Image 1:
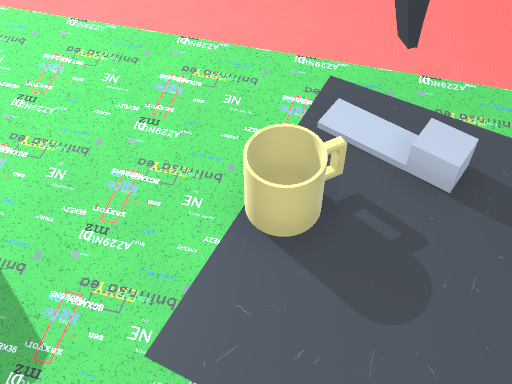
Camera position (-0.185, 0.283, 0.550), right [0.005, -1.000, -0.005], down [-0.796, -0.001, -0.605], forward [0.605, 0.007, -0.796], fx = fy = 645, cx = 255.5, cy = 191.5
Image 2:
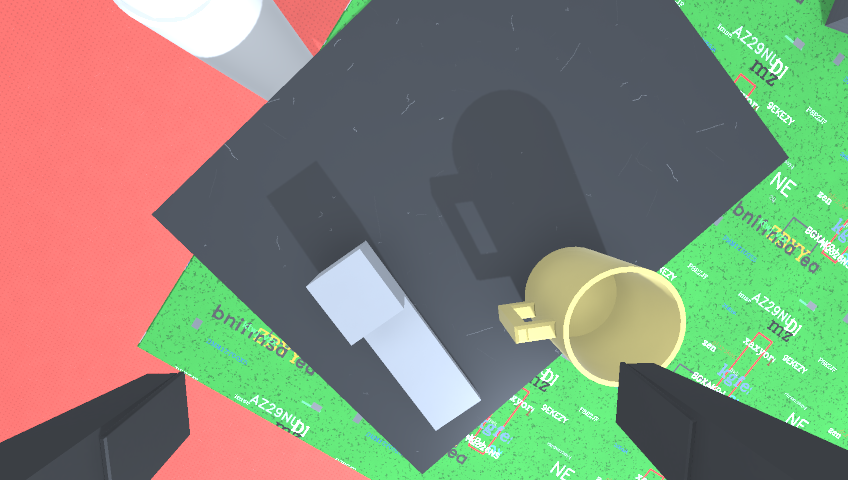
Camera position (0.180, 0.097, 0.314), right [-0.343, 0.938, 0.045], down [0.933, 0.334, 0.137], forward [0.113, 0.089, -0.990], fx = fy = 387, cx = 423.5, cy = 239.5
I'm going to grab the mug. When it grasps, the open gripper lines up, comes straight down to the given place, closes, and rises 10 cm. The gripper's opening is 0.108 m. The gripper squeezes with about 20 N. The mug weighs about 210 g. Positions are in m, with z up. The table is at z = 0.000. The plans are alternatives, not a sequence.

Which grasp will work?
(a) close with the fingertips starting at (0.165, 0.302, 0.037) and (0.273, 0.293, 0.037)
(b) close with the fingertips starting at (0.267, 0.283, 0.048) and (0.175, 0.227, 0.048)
(b)

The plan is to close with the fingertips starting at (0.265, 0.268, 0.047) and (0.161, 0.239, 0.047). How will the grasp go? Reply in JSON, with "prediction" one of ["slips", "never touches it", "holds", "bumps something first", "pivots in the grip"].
{"prediction": "holds"}
